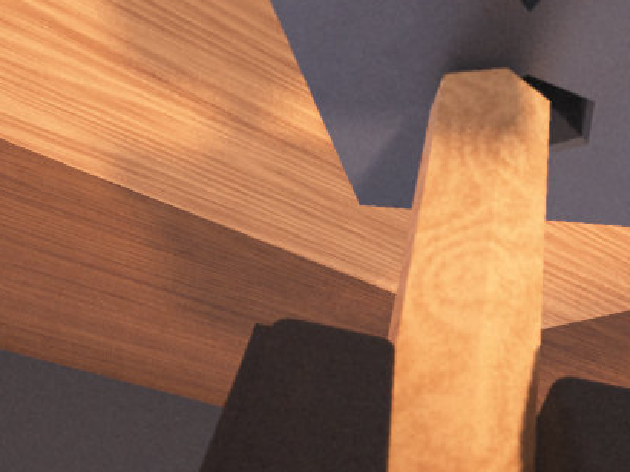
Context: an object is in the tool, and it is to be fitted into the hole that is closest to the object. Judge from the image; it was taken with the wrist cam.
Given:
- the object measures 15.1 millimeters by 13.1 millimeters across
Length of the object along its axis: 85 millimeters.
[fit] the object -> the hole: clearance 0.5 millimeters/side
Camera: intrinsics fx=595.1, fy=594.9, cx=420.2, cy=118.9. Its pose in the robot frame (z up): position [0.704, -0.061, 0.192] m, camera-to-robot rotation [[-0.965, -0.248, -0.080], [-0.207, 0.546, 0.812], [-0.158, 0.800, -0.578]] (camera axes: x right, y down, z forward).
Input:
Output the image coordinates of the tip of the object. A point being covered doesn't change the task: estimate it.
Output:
[488, 100]
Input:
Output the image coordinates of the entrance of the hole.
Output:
[527, 121]
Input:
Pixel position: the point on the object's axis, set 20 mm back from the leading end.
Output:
[471, 248]
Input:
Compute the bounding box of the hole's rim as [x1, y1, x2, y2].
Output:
[471, 82, 586, 154]
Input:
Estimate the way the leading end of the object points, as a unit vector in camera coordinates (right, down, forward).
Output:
[0.16, -0.80, 0.58]
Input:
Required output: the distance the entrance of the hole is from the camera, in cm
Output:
7.8 cm
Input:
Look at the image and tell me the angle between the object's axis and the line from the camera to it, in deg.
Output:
52
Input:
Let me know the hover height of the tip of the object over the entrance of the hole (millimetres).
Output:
0.2
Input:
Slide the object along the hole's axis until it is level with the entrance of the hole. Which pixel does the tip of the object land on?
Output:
[488, 99]
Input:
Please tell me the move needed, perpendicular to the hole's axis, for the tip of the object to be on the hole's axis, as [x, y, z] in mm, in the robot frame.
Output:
[-5.9, 2.3, 0.0]
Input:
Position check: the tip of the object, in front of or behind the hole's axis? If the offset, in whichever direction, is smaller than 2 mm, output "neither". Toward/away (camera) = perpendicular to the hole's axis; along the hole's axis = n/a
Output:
In front
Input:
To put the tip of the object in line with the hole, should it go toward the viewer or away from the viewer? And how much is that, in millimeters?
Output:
3.9 mm away
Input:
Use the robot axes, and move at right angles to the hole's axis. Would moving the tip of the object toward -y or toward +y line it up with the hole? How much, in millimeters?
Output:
2.3 mm +y
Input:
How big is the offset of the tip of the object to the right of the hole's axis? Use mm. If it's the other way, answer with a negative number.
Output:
-5.1
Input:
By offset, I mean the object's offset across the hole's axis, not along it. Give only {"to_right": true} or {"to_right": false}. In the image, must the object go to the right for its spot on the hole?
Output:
{"to_right": true}
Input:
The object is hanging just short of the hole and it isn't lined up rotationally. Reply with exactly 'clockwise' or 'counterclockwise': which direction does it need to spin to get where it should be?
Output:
counterclockwise
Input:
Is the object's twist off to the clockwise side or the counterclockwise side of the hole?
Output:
clockwise
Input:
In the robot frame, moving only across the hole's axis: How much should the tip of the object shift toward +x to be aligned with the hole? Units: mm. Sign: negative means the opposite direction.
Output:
-5.9
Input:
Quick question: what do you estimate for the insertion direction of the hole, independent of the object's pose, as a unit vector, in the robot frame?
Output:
[0.00, 0.00, -1.00]
